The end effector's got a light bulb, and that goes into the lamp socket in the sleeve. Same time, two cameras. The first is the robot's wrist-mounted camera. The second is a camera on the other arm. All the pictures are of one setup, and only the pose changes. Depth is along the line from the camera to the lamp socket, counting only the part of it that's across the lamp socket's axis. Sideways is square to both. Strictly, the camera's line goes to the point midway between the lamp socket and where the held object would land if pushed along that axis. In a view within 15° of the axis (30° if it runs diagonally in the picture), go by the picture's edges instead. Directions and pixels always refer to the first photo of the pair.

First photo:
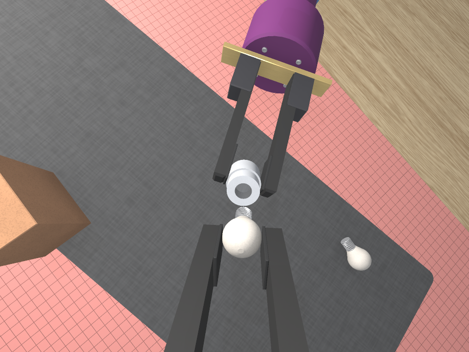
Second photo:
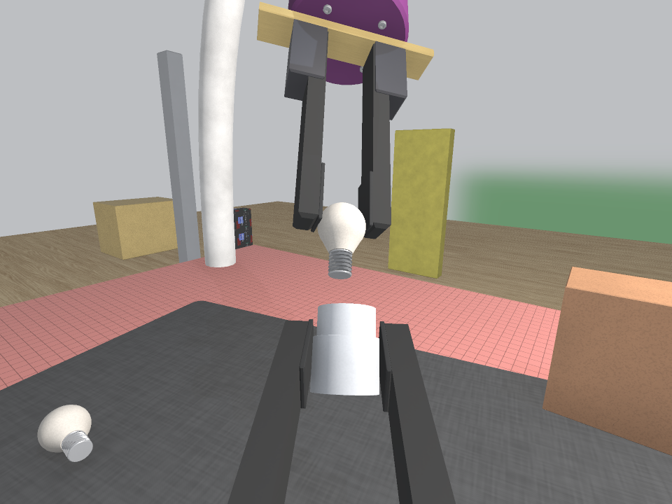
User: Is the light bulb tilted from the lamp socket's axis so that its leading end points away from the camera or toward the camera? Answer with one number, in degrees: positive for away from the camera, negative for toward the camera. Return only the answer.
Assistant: -4
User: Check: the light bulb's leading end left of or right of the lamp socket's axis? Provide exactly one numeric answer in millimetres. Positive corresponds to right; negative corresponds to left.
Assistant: +1
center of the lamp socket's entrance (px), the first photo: (243, 191)

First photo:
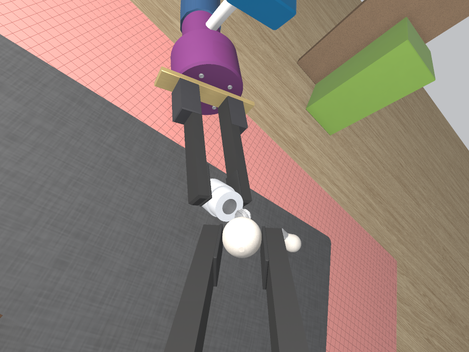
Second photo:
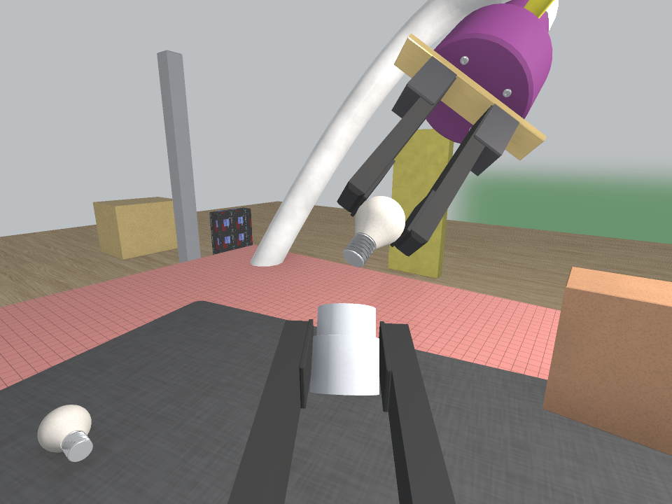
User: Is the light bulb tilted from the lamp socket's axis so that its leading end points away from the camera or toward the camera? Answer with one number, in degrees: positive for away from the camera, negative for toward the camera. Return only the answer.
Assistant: +23
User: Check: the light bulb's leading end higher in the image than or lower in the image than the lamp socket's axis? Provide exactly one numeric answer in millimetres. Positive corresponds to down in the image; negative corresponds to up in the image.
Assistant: 0
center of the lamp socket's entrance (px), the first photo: (229, 206)

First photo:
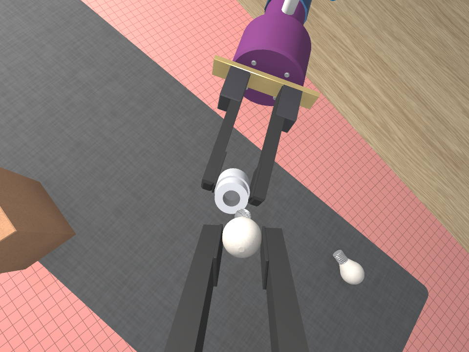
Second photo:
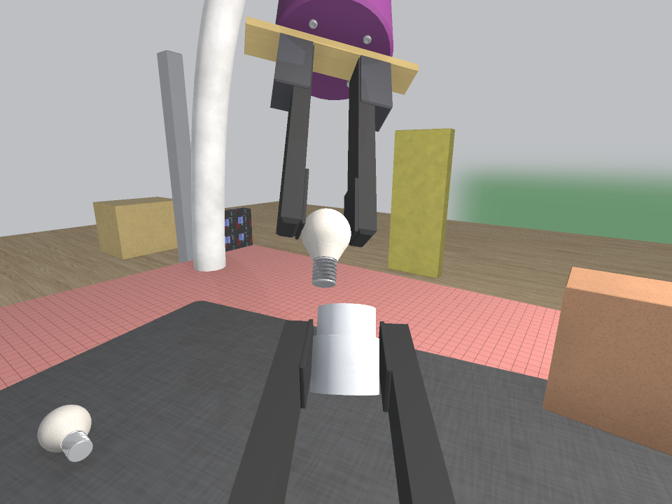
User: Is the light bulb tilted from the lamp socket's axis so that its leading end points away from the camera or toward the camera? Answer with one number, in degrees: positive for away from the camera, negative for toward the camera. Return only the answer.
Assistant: -4
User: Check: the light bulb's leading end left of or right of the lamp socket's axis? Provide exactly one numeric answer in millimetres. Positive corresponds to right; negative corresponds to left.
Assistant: +9
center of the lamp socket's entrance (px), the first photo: (231, 198)

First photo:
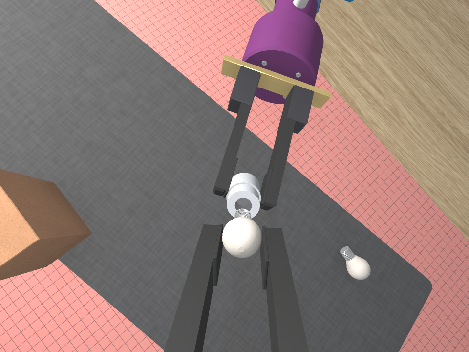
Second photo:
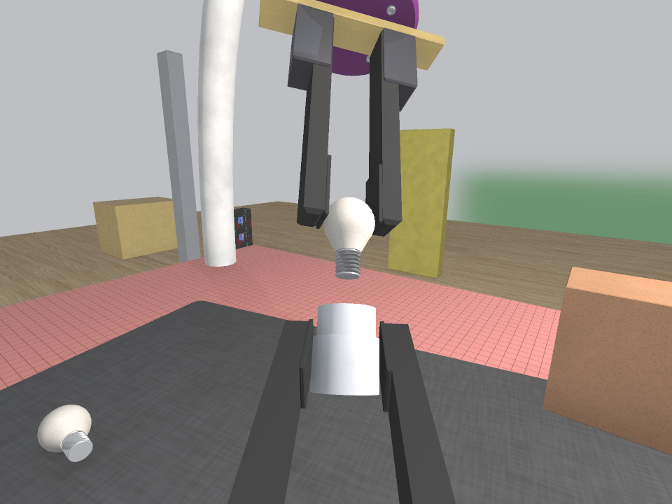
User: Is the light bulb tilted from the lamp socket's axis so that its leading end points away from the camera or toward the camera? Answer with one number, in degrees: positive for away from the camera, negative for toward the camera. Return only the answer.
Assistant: 0
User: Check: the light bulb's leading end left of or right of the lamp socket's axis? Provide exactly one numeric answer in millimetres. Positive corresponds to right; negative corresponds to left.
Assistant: 0
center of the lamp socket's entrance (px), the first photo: (243, 205)

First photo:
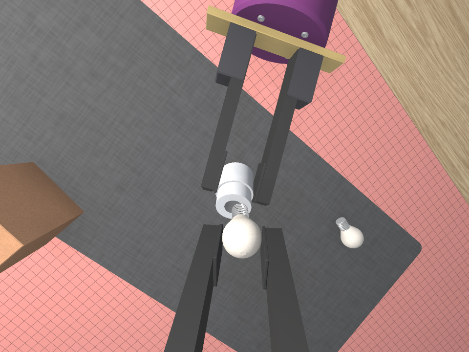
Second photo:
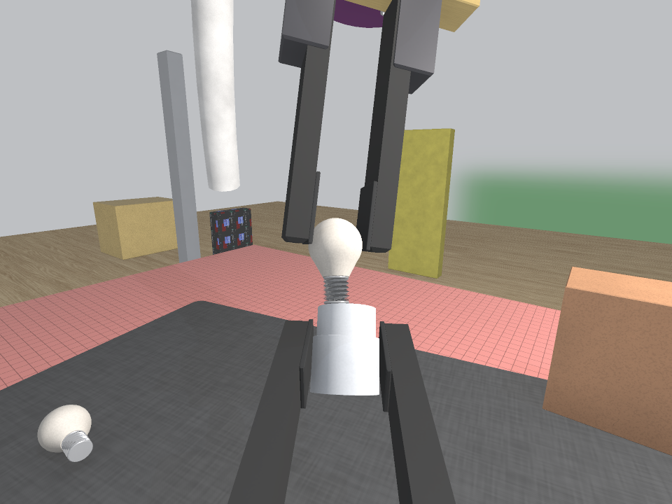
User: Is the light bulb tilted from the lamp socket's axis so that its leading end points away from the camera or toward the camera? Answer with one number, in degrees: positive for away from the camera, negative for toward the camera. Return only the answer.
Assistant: +6
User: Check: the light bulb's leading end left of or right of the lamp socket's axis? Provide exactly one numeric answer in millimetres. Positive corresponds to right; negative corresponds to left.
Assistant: +5
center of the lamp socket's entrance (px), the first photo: (233, 207)

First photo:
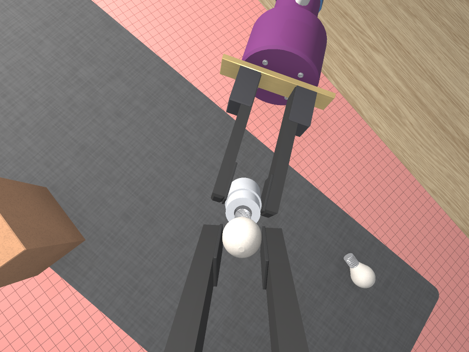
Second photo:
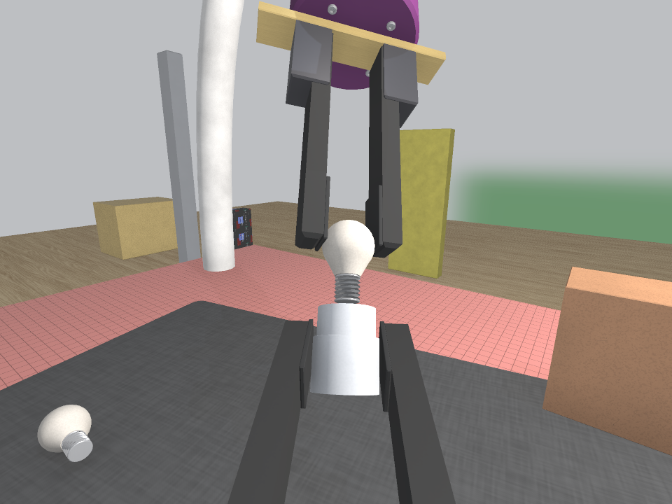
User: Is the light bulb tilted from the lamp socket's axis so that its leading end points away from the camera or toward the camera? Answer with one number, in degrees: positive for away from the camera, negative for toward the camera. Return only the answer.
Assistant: 0
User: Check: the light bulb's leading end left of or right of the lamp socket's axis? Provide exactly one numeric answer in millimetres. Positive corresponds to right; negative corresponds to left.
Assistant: 0
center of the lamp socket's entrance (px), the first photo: (242, 213)
